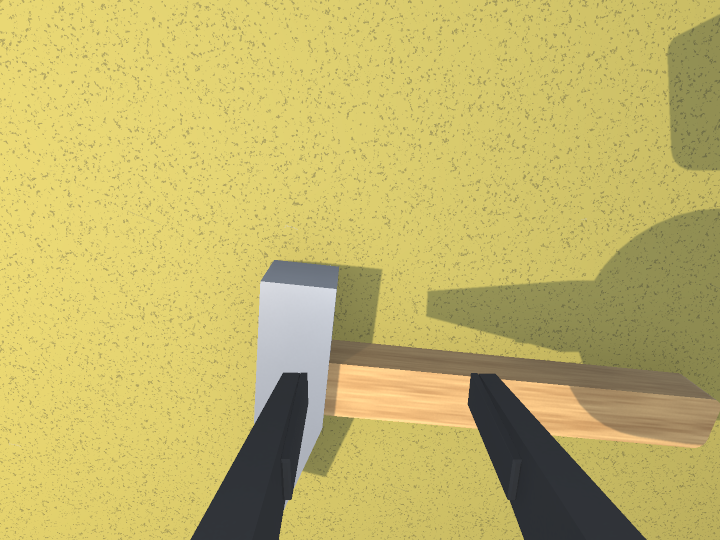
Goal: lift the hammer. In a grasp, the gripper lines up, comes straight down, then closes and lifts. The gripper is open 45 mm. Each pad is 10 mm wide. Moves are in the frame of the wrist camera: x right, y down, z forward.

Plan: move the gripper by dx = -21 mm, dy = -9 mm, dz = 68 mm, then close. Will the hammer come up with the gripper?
No.

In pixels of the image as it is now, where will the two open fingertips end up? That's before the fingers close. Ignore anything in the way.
(279, 323) and (381, 324)

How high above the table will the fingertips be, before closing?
5 mm
